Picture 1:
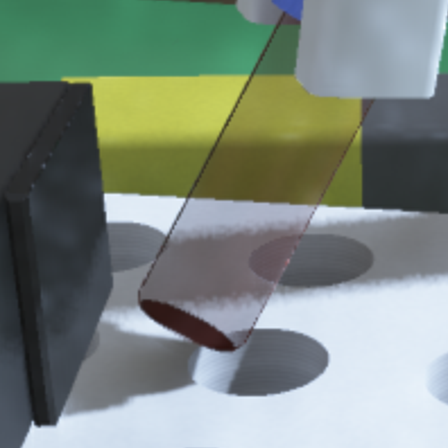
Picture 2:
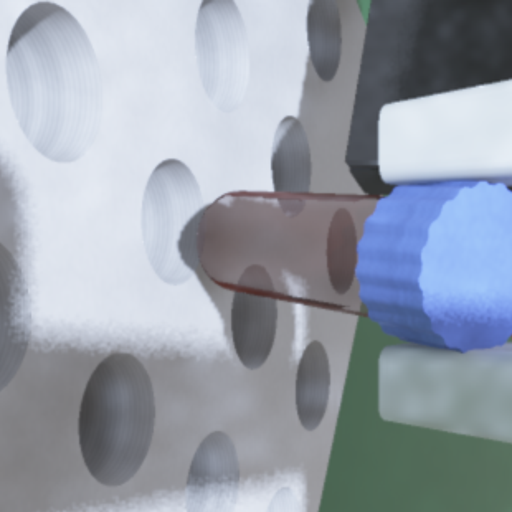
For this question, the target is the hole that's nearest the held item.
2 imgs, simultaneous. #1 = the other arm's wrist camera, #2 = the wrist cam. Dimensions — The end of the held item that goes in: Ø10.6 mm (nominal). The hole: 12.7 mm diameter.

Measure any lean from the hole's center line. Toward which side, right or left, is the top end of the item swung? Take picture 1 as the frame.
right

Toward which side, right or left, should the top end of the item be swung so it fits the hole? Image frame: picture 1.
left

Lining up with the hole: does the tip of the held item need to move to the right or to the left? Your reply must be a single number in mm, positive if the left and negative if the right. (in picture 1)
-6.1
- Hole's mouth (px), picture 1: [258, 361]

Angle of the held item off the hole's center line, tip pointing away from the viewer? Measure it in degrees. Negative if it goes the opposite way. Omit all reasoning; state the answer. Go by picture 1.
-12

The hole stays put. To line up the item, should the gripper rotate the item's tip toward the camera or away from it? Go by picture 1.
Rotate the tip 12° away from the camera.
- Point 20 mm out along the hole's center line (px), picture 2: [360, 222]
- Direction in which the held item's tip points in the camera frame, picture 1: [-0.47, 0.87, 0.11]
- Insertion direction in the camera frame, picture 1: [-0.01, 0.91, 0.41]
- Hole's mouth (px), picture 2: [175, 222]
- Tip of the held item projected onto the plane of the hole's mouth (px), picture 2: [203, 240]
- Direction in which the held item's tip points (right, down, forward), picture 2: [-0.59, -0.19, 0.78]
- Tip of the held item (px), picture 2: [235, 240]
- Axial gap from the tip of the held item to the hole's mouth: 3.9 mm
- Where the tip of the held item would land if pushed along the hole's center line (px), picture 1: [190, 364]
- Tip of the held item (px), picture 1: [187, 325]
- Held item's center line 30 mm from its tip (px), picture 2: [425, 262]
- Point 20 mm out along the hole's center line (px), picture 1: [247, 156]
